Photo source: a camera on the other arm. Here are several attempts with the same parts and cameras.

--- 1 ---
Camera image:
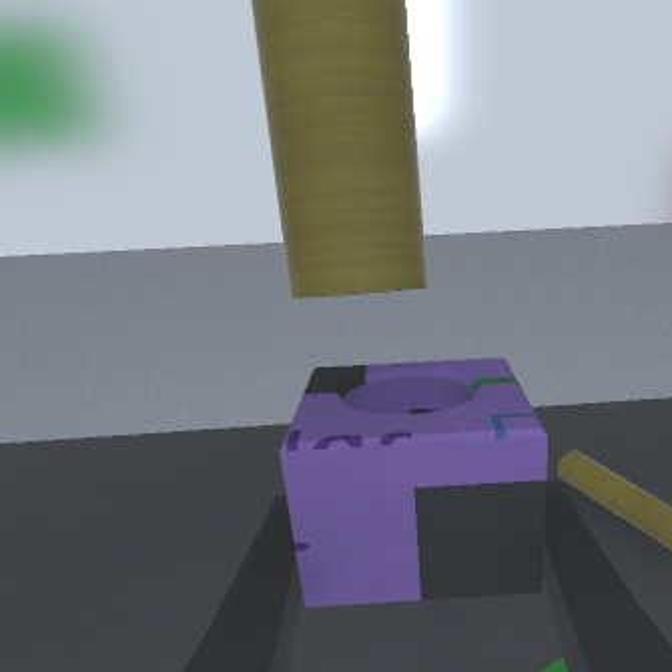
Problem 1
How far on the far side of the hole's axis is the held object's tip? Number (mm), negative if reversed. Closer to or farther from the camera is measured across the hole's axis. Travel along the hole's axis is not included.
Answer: 3.5

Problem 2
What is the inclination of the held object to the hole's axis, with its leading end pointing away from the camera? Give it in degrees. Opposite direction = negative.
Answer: -10.4

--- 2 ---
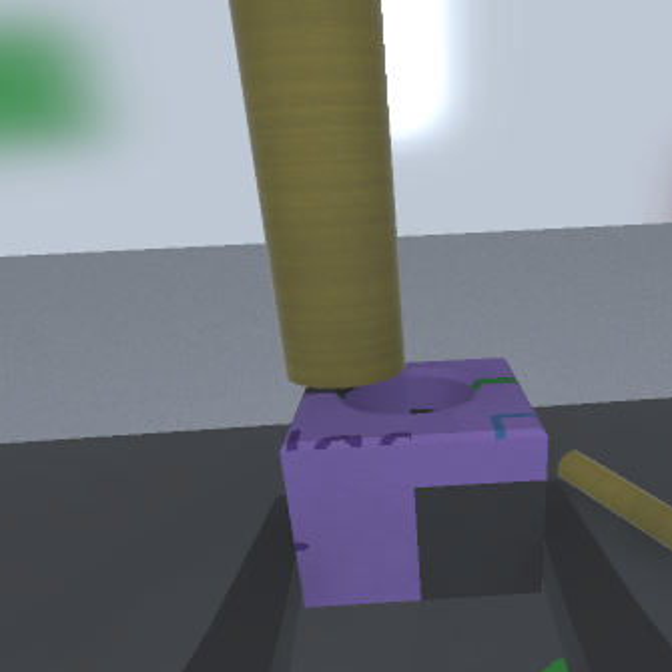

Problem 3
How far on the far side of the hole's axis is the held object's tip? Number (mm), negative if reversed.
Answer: 15.8

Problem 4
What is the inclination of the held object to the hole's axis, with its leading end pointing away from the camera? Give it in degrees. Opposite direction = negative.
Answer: 0.3

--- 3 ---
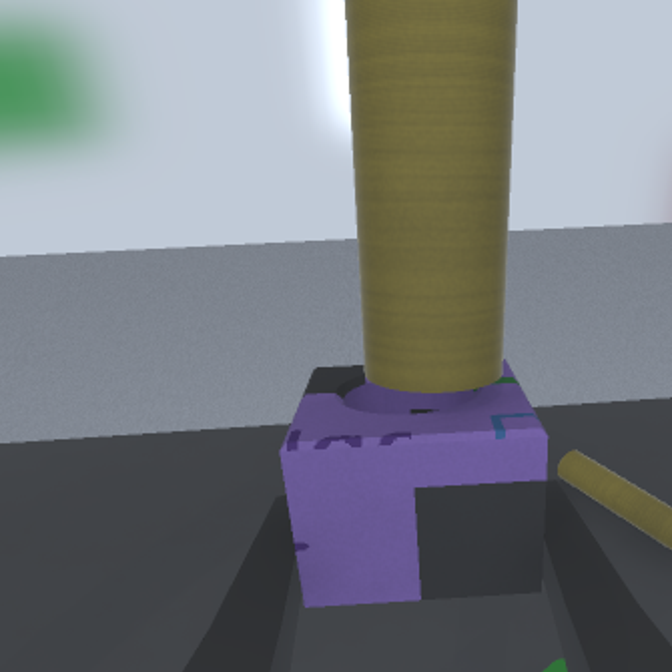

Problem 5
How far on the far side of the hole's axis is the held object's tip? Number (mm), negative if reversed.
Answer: -5.5

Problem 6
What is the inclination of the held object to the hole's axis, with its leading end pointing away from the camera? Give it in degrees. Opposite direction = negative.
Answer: -0.7

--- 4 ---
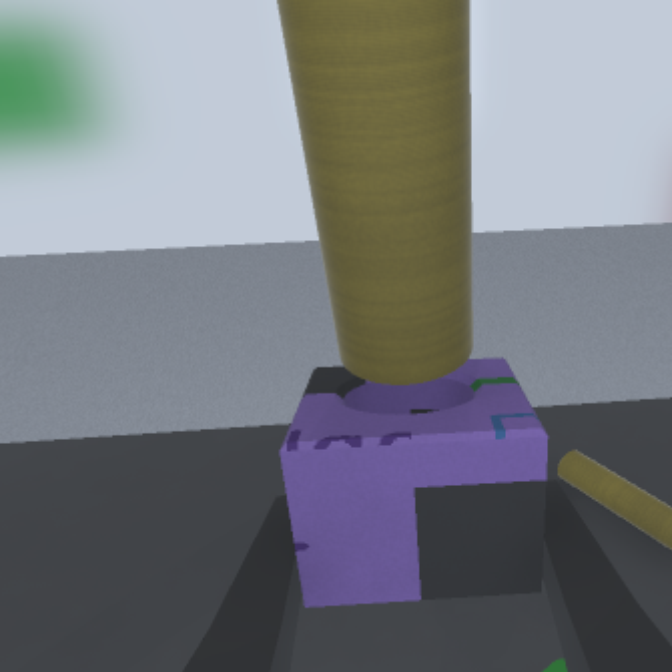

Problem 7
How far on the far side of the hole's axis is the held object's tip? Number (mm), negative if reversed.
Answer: 0.0

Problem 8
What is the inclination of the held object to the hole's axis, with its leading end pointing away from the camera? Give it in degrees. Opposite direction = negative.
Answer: 16.9

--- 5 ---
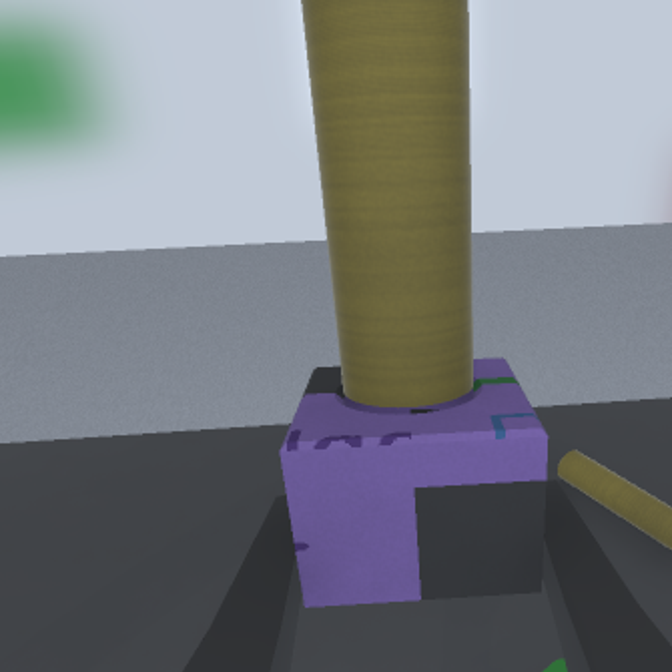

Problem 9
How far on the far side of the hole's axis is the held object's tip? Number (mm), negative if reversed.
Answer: 0.0

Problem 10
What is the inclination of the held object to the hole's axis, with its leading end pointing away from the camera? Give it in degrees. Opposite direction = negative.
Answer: 0.0

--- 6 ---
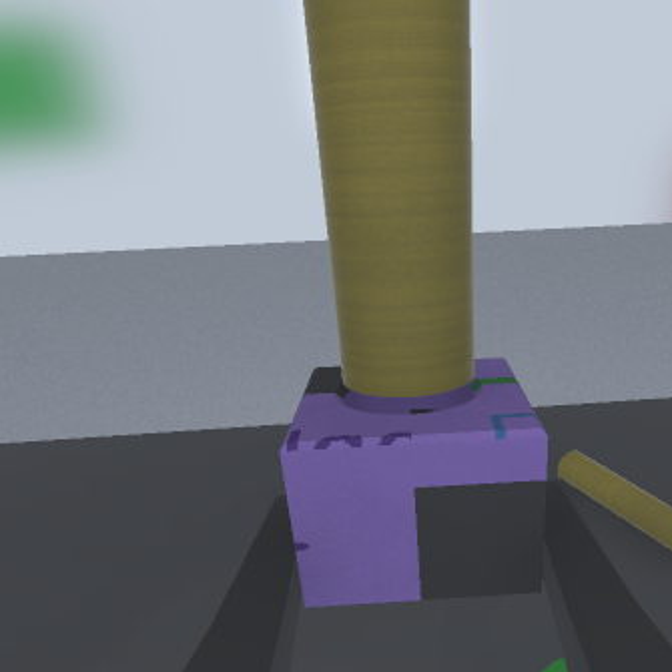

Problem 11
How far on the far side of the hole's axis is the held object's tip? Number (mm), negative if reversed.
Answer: -0.1

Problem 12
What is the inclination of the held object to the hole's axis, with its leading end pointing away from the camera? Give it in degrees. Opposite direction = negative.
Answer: -0.1

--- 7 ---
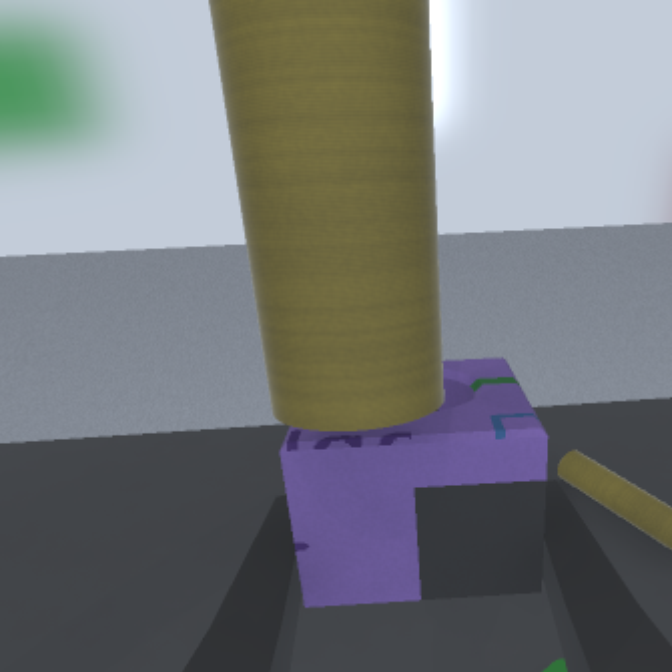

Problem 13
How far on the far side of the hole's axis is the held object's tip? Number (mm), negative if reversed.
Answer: -31.5

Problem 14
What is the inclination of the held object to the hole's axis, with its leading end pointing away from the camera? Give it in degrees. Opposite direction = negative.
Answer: -2.2
